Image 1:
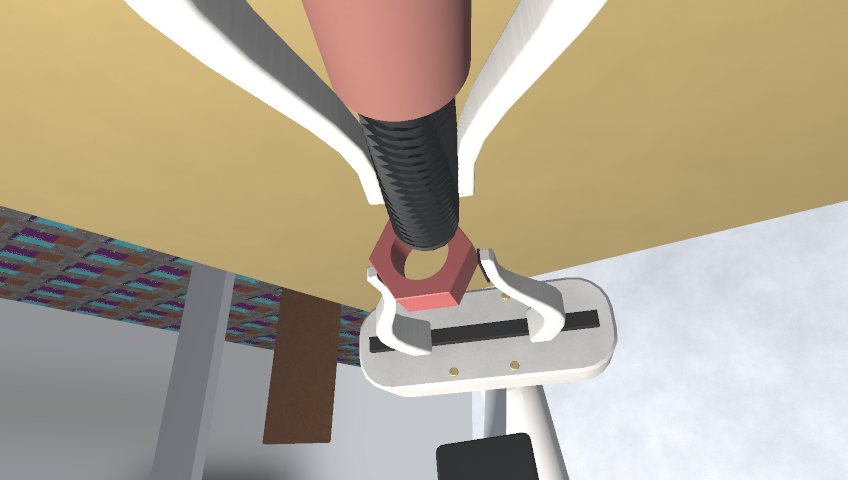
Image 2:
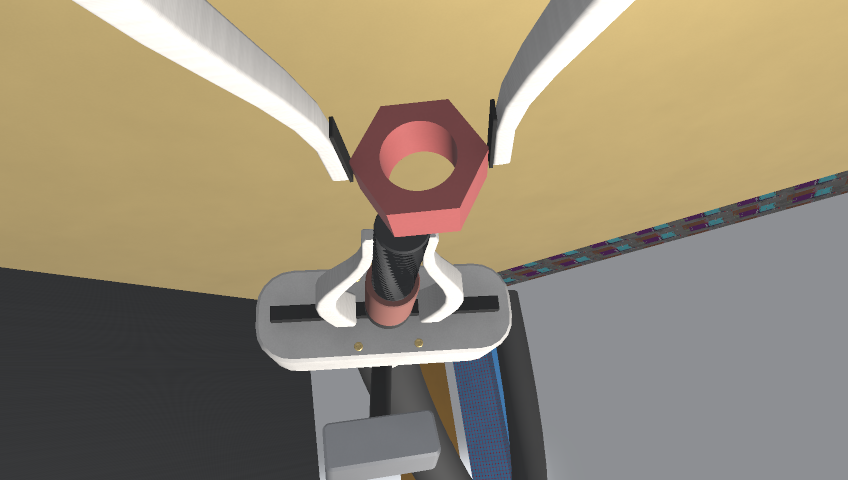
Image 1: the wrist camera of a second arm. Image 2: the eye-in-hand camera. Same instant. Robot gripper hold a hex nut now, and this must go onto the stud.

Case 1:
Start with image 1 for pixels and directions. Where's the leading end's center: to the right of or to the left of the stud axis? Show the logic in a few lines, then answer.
Leading end at (419, 251), stud at (425, 221)
Gap along the axis ≈ 28.9 mm
Pushed straight on, it lands at (411, 216)
Its miss has a component of 13.3 px to the left
Scale that way ≈ 3.41 px/mm
Offset = 13.3 / 3.41 = 3.9 mm
So: Left

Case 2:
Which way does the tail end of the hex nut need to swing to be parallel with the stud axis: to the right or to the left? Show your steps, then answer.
Leading end at (419, 251)
10 mm back along its center line: (426, 260)
If it were straight, that would be at (421, 261)
The difference has a component of 4.9 px to the right
At about 2.78 px/mm, that's 4.9 / 2.78 = 1.8 mm
Its tail end leans asin(1.8 / 10) = 10° that way, so its leading end points to the left
So: Left

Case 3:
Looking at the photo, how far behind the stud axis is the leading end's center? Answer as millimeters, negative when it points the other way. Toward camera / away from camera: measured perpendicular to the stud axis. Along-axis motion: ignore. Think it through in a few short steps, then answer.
Image 1: leading end at (419, 251), stud at (425, 221)
Image 2: leading end at (423, 182), stud at (402, 226)
Let g be the gap along the axis, d the offset away from image 1's camera, and s the offset to the right in image 1
s ≈ -3.9 mm
In image 1 it looks 9.9 mm out along the axis: 0.42 g - 0.91 d - 0.03 s = 9.9
In image 2 it looks 13.5 mm out along the axis: 0.37 g + 0.92 d - 0.1 s = 13.5
Solving: g = 28.9 mm, d = 2.6 mm
So: 2.6
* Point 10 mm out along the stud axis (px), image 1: (428, 234)
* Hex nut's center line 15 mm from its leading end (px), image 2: (419, 158)
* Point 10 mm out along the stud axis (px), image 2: (404, 214)
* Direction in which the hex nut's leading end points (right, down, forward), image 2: [0.07, 0.33, 0.94]
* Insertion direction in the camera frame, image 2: [-0.10, 0.34, 0.93]
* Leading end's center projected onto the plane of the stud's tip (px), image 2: (414, 220)

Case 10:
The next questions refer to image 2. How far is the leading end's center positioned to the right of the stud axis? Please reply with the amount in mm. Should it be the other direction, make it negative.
3.5

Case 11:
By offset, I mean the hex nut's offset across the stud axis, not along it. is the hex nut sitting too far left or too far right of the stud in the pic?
too far right
